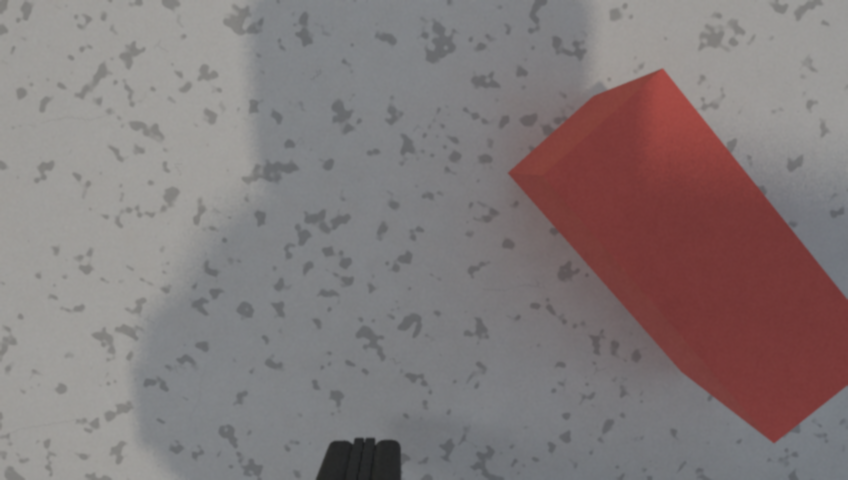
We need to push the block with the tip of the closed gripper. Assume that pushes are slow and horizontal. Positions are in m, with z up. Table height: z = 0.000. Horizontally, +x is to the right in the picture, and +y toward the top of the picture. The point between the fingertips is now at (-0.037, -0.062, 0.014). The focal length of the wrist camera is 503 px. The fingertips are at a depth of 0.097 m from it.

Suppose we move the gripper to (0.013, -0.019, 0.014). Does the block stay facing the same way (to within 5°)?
No.

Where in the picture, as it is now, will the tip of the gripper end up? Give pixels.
(637, 237)

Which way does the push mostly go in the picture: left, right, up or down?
right

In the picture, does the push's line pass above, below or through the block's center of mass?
Above it
